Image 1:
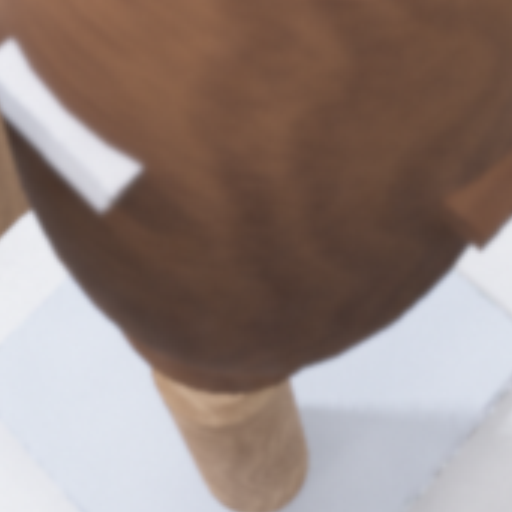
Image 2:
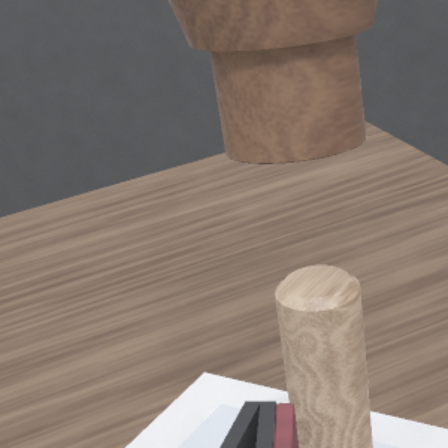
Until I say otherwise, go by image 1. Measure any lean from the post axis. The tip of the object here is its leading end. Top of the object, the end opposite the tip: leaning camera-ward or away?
Camera-ward

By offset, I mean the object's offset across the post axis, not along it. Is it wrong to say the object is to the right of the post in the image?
No

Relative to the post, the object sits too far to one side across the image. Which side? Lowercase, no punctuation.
right

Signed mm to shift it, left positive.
4.4 mm

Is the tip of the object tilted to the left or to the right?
The tip is tilted to the left.

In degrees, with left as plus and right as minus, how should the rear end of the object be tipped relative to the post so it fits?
+9°
